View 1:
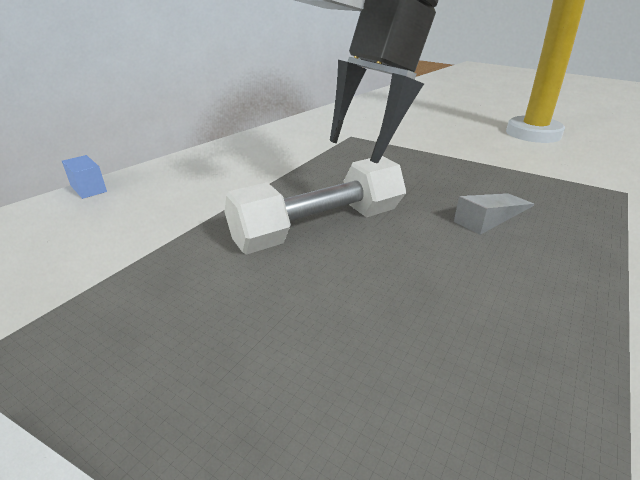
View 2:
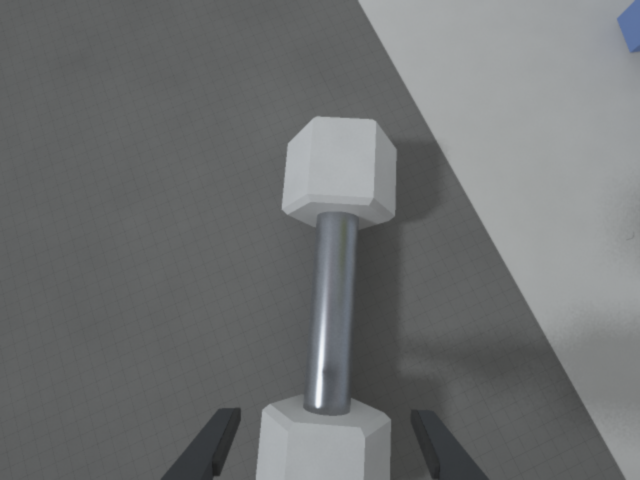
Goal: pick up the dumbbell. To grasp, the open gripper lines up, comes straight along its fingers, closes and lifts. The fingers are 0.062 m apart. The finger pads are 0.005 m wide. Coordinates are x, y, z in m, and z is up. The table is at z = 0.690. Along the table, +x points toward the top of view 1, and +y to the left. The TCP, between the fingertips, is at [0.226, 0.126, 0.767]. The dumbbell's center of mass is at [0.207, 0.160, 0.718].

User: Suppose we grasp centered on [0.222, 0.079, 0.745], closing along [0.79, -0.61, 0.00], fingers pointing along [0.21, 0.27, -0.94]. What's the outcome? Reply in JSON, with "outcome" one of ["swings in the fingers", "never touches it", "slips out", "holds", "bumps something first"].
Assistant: {"outcome": "never touches it"}
